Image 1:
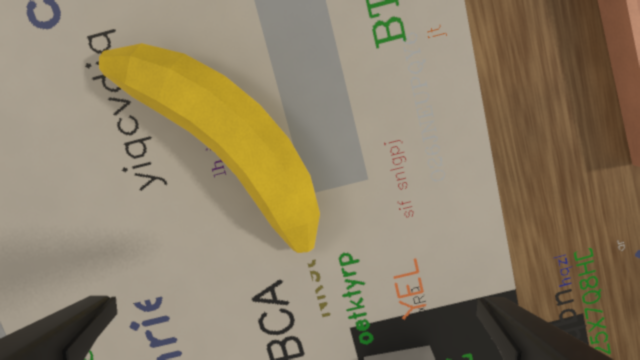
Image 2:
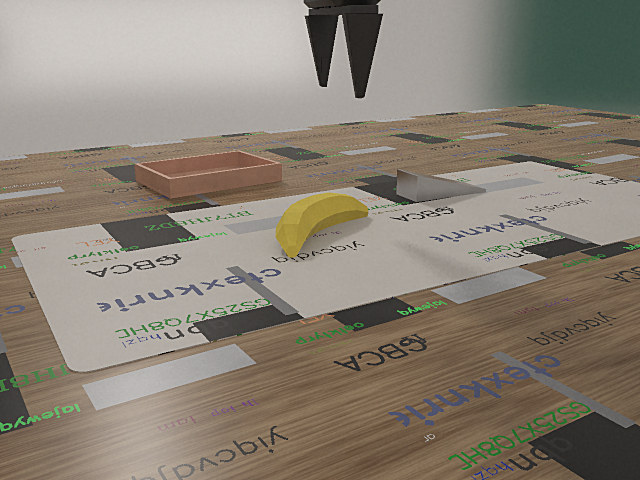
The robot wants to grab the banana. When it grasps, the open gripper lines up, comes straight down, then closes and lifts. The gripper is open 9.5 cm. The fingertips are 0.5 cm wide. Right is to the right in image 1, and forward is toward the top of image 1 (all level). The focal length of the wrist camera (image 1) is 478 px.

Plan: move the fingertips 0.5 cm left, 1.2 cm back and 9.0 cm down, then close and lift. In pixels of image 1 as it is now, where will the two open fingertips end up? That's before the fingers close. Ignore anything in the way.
(191, 234) and (400, 235)

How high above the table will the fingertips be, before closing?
1.8 cm

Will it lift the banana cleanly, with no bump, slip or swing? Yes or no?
No
